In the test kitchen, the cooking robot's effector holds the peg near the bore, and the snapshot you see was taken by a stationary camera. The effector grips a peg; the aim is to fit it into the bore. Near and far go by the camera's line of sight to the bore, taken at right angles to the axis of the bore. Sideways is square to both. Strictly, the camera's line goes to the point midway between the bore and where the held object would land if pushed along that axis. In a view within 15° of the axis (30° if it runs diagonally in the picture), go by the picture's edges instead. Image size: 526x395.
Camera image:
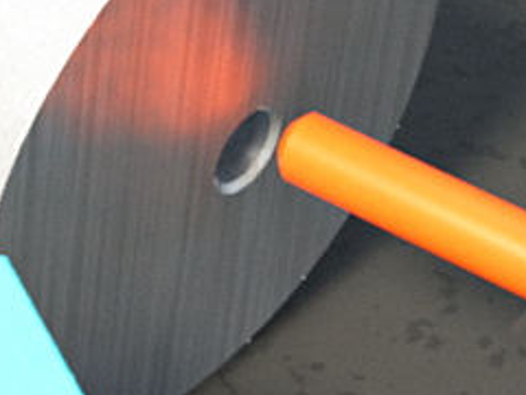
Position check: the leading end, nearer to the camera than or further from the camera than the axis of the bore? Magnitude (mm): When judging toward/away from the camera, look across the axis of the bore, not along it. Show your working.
Leading end at (292, 142), bore at (247, 150)
Gap along the axis ≈ 3.9 mm
Pushed straight in, it lands at (267, 126)
Its miss has a component of 3.9 px further from the camera
Scale that way ≈ 3.62 px/mm
Offset = 3.9 / 3.62 = 1.1 mm
Final answer: 1.1 mm further
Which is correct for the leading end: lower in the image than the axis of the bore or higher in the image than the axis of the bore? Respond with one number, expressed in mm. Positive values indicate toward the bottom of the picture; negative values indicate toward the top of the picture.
-3.9
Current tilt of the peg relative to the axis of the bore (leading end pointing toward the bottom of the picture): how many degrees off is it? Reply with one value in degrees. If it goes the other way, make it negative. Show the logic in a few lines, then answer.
Leading end at (292, 142)
30 mm back along its center line: (508, 246)
If it were straight, that would be at (493, 274)
The difference has a component of 31.4 px toward the top of the picture
At about 8.62 px/mm, that's 31.4 / 8.62 = 3.6 mm
Its tail end leans asin(3.6 / 30) = 7° that way, so its leading end points toward the bottom of the picture
Final answer: +7
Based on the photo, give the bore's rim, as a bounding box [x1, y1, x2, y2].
[219, 113, 275, 187]
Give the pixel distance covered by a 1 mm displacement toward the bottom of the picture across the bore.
8.1
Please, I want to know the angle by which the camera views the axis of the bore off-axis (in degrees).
64
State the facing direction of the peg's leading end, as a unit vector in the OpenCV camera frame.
[-0.73, -0.30, 0.62]
